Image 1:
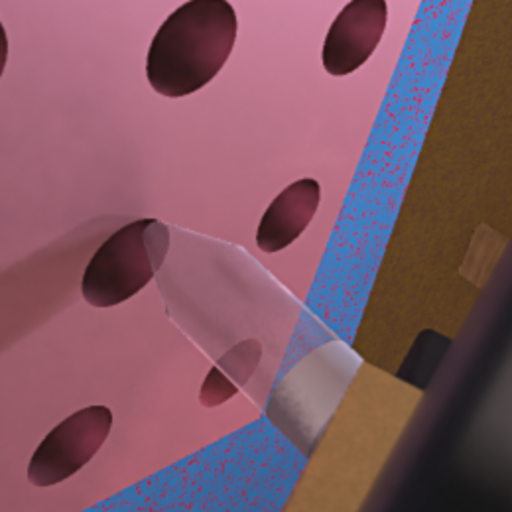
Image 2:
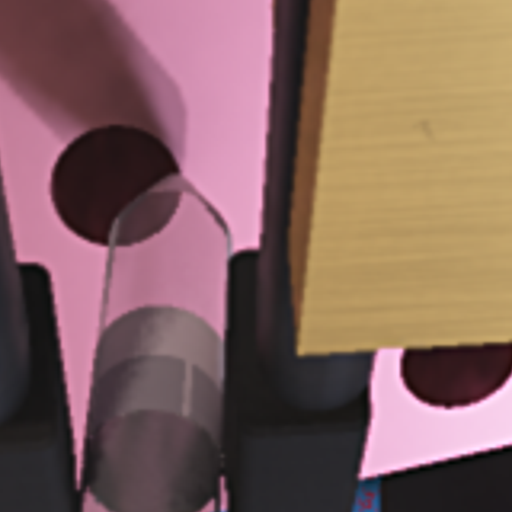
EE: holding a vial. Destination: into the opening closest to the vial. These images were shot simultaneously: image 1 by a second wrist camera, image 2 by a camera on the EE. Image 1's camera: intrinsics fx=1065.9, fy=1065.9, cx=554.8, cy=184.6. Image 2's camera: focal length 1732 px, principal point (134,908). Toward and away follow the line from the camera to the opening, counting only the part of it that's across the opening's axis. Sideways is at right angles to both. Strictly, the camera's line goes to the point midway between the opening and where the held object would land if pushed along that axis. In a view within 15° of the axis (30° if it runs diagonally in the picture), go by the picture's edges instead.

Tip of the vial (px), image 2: (175,188)
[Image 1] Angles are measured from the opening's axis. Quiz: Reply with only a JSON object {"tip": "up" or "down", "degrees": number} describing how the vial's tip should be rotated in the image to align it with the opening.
{"tip": "down", "degrees": 6}
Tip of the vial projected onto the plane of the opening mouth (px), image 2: (175,178)
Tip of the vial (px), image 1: (152,230)
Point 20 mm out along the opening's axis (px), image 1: (238,350)
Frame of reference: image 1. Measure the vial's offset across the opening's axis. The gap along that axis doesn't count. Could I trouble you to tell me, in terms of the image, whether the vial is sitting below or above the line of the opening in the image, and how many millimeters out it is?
Above, 5.0 mm
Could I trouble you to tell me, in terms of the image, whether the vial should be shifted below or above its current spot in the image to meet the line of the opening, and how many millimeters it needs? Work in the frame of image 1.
Below, 5.0 mm
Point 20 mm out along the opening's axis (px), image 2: (121,309)
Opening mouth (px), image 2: (116,188)
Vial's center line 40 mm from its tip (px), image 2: (154,439)
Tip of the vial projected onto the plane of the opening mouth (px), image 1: (143,223)
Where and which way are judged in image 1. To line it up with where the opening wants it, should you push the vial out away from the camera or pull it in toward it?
Push out
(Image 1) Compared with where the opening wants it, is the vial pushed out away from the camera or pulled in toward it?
Pulled in
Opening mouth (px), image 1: (127,263)
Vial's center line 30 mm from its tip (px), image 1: (311,385)
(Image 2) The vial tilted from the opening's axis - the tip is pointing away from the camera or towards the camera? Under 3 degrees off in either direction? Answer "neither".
neither
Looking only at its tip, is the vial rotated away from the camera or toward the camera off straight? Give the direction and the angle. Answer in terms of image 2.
Away from the camera, 2°
